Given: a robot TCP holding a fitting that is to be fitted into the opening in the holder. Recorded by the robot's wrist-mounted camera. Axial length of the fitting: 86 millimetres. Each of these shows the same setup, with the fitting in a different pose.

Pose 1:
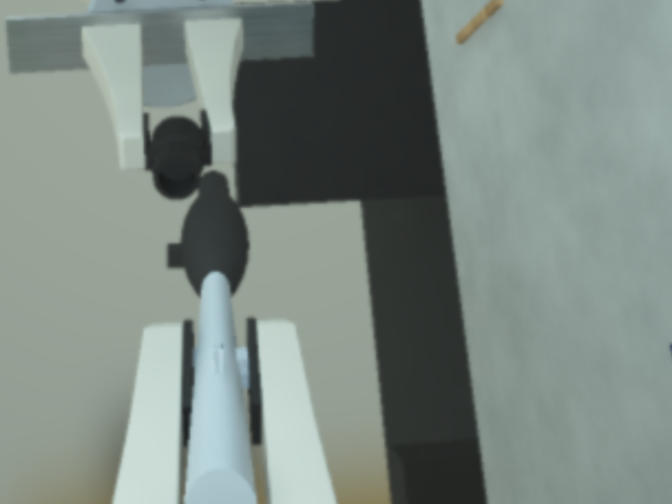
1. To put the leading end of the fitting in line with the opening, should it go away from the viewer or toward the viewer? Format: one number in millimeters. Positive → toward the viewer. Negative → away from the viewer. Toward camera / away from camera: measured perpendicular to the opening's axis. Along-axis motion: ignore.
2
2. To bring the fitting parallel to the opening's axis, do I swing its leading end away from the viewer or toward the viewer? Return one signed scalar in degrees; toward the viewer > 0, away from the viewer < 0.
-2.5
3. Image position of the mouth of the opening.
(176, 178)

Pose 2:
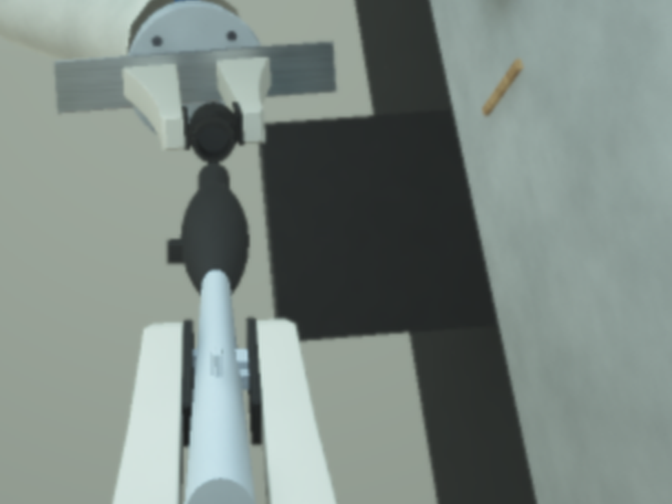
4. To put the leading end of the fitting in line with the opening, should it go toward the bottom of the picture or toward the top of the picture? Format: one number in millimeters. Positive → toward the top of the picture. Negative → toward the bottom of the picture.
2
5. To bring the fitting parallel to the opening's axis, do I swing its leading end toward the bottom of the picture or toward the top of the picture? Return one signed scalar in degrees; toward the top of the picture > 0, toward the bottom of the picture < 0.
-14.6
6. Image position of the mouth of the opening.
(213, 142)

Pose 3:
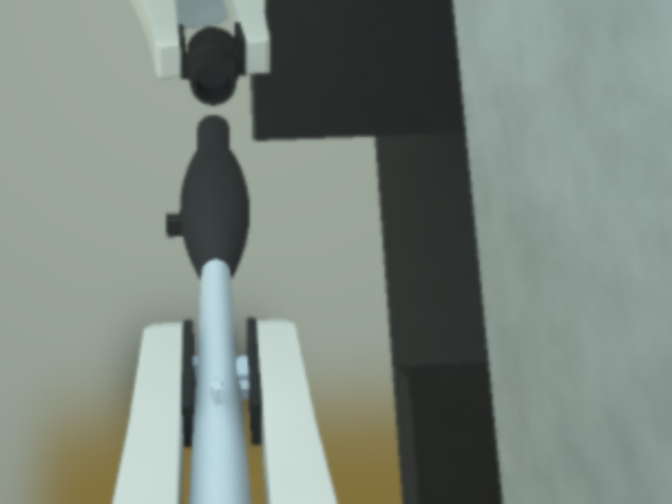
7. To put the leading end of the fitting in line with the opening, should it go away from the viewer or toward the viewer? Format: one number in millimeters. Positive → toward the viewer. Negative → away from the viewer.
6
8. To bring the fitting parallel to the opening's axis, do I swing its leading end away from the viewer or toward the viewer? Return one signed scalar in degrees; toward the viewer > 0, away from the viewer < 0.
-15.1
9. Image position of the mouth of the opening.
(213, 84)

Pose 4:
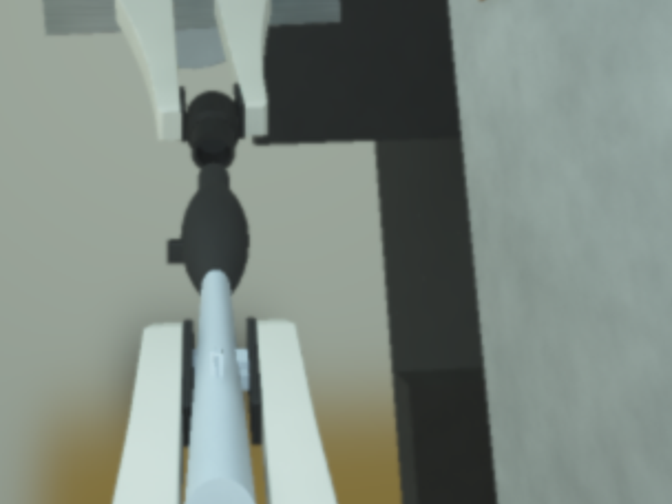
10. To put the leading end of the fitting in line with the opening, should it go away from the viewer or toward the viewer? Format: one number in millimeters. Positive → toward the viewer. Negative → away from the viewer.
0
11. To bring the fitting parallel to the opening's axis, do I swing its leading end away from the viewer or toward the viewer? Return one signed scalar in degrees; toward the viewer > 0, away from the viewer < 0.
0.0
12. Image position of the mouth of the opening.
(213, 152)

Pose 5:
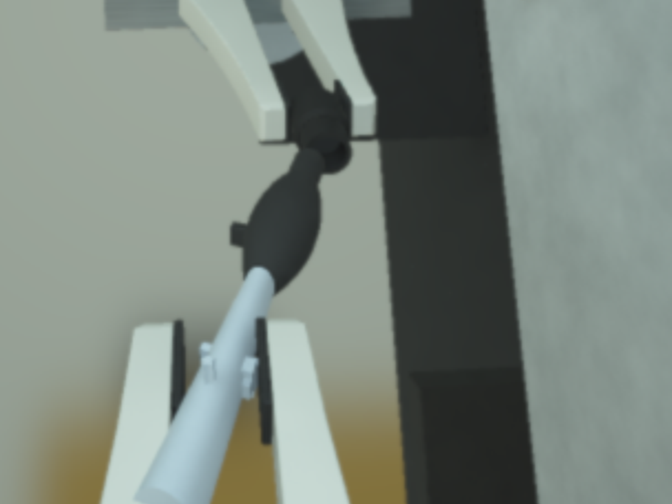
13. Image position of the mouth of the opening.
(328, 153)

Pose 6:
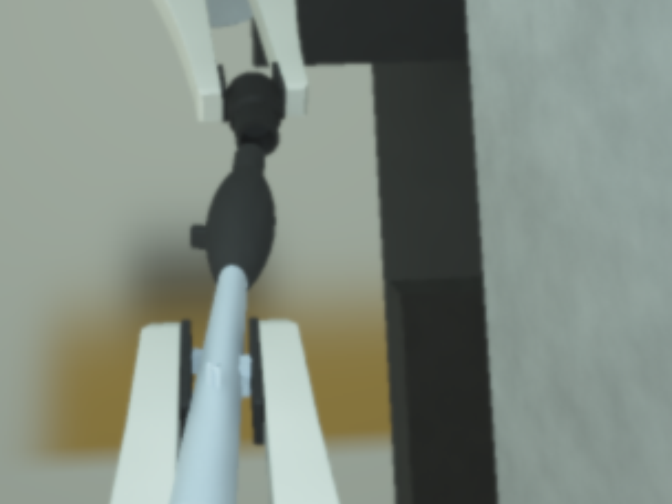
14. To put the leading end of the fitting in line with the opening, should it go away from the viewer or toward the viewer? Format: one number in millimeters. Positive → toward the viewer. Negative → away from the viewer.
-4
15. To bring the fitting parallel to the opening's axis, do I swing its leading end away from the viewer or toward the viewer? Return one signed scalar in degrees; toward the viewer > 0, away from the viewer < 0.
1.0
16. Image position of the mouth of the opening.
(257, 139)

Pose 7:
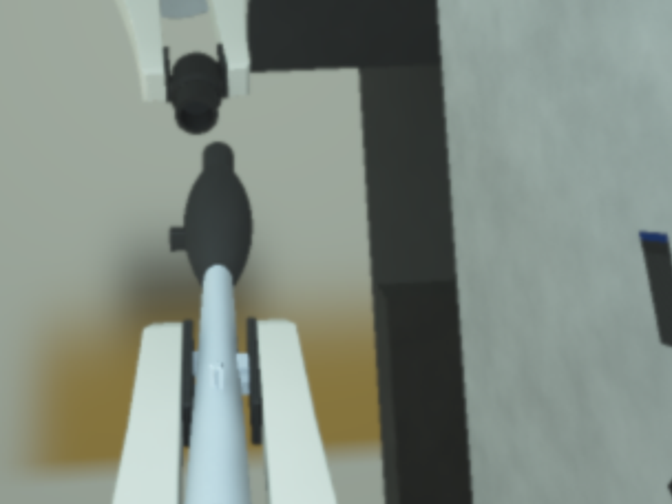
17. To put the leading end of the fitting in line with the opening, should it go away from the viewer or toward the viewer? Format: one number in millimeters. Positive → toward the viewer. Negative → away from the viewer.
0
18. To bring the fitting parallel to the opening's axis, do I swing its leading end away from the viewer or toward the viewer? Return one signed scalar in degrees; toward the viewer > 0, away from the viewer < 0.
-0.9
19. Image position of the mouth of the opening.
(196, 116)

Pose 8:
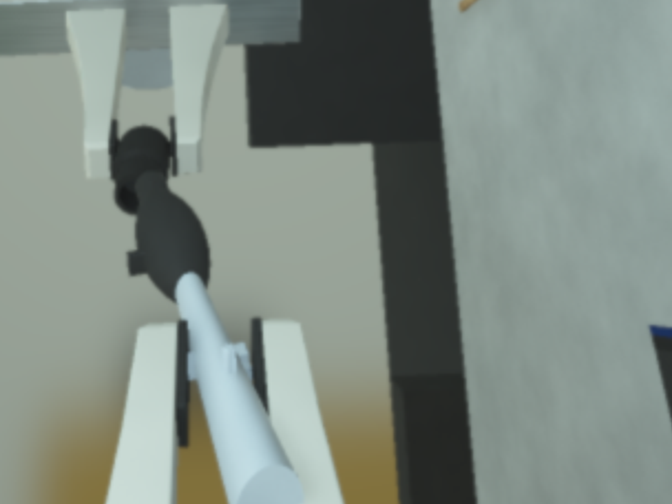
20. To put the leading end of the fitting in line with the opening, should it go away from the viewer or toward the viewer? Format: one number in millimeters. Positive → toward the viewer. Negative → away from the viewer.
-4
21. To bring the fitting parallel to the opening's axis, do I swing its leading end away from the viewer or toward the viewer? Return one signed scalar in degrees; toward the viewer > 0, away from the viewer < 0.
3.4
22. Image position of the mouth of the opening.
(137, 195)
